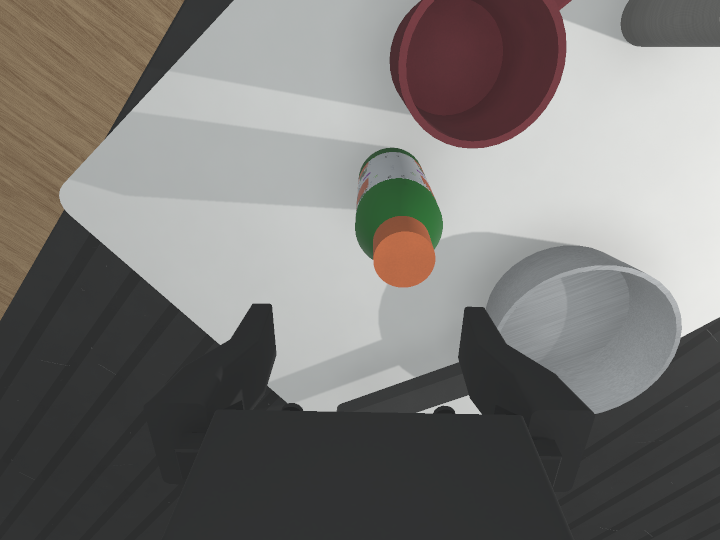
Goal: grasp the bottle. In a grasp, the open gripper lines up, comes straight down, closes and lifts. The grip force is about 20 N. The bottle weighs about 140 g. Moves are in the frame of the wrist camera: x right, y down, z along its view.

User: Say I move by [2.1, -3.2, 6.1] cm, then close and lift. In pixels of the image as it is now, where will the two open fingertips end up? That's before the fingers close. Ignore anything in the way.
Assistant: [340, 249] and [475, 251]

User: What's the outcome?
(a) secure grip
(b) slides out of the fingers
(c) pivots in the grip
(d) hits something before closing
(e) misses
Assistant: a

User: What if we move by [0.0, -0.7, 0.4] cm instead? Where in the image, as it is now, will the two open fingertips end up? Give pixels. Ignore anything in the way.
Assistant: [276, 309] and [458, 312]

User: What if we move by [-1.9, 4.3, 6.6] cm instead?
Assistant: [260, 398] and [392, 400]

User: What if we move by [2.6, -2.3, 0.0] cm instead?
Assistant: [348, 265] and [535, 268]

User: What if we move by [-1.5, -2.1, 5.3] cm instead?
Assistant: [263, 272] and [403, 274]
